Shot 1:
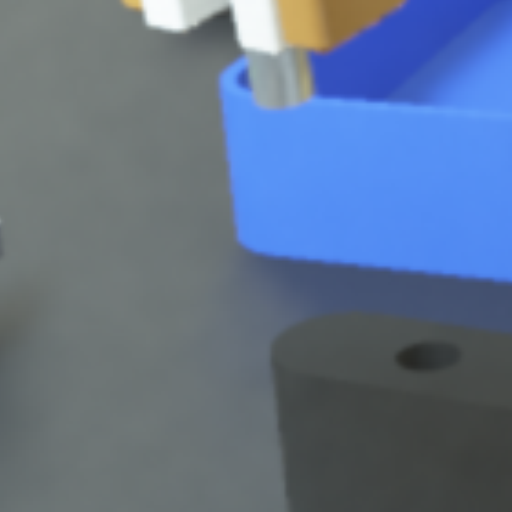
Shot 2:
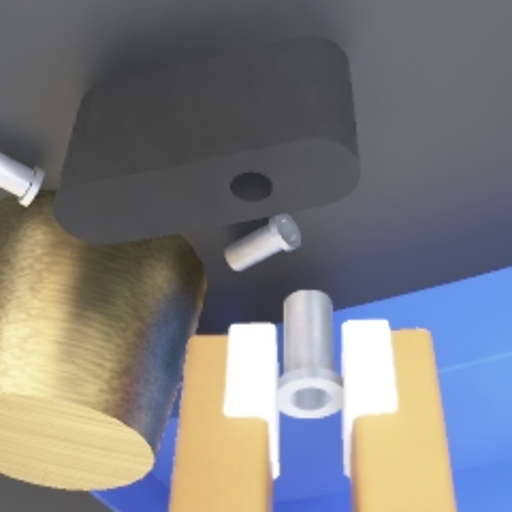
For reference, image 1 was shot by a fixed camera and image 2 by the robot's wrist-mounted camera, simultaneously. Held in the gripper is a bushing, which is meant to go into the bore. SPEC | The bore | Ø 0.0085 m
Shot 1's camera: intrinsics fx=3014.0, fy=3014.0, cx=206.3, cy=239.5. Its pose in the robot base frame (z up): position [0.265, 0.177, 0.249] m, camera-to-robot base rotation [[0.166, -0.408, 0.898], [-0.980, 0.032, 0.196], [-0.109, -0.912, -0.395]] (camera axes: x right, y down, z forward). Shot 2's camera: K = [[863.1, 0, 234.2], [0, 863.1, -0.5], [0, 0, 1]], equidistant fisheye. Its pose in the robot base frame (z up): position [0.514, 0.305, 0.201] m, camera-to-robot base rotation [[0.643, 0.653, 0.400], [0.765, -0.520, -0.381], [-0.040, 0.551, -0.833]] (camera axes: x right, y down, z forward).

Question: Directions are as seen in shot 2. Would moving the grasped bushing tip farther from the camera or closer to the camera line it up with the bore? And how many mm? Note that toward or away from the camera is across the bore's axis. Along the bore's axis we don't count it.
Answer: Farther, 11 mm

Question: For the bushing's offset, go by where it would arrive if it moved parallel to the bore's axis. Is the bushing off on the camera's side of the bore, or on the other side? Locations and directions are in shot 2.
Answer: the camera's side

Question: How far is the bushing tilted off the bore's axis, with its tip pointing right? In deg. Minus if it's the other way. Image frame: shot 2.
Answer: 0

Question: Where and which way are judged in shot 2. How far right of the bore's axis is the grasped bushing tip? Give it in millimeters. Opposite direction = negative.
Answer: 10

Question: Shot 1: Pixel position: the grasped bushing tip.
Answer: (285, 95)

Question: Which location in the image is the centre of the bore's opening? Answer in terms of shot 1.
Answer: (428, 356)

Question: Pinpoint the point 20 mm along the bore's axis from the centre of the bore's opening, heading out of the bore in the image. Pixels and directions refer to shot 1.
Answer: (416, 212)

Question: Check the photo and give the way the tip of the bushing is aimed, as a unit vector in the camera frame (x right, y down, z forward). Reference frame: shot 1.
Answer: [0.17, 0.88, 0.44]

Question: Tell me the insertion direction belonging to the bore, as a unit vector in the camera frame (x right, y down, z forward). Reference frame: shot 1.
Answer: [0.11, 0.91, 0.39]

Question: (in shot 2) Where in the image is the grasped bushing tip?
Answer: (307, 305)

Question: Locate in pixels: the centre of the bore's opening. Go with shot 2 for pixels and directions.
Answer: (251, 187)

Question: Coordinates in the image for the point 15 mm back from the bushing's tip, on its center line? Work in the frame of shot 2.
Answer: (309, 380)

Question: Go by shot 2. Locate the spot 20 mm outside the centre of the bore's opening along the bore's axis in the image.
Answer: (249, 265)

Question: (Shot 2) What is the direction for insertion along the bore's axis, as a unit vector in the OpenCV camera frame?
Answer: [0.04, -0.55, 0.83]

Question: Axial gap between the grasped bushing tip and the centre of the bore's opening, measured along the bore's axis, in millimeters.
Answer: 37 mm

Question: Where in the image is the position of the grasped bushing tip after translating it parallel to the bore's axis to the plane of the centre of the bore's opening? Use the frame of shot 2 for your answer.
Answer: (303, 147)

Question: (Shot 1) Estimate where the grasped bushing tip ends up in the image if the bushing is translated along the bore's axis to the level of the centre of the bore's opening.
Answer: (313, 367)
